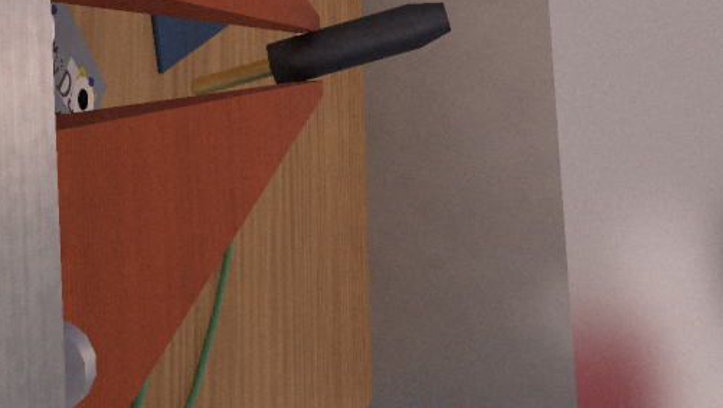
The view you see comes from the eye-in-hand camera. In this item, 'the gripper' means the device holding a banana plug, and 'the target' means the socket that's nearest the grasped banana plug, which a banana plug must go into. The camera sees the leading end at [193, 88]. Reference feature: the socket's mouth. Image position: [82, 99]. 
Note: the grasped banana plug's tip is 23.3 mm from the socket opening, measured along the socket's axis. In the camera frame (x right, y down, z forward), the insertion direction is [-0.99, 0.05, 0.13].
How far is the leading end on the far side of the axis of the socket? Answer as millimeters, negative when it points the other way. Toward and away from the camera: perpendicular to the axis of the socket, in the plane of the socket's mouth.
3.0
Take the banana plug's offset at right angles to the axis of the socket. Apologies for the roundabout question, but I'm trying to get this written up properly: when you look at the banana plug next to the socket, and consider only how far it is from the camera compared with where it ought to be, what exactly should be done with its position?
Move it closer to the camera
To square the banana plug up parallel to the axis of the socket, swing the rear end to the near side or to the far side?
Near side
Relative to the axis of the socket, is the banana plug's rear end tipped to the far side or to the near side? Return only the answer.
Far side
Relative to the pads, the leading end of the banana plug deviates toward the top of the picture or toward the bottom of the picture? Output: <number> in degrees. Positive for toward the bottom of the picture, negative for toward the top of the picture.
13
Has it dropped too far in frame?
No
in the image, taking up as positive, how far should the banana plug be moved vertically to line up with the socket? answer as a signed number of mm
-1.3 mm
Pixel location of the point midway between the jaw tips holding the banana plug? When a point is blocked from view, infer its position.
[310, 56]
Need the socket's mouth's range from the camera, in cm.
17.7 cm
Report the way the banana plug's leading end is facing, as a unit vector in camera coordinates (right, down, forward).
[-0.96, 0.27, 0.05]
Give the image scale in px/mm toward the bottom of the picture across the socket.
4.7
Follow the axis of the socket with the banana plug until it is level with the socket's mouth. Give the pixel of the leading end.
[89, 93]
